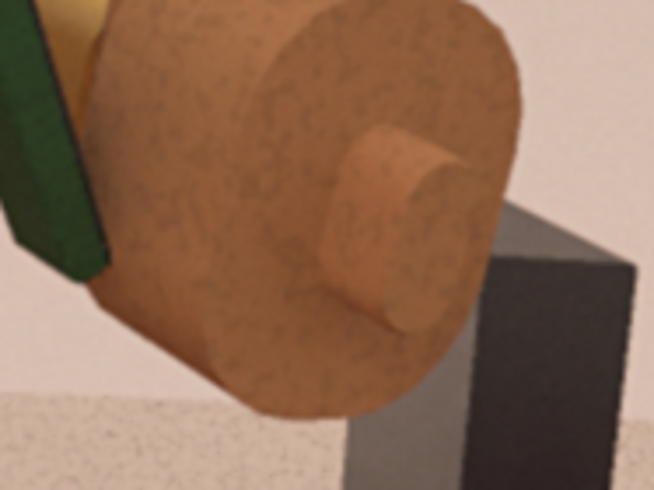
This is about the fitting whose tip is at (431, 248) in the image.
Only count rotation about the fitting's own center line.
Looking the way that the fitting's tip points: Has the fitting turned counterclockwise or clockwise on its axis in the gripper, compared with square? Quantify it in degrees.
31.6° counterclockwise

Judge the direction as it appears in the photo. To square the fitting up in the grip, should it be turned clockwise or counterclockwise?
Counterclockwise

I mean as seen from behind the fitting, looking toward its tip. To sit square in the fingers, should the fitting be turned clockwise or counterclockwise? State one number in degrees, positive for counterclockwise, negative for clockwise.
-31.6
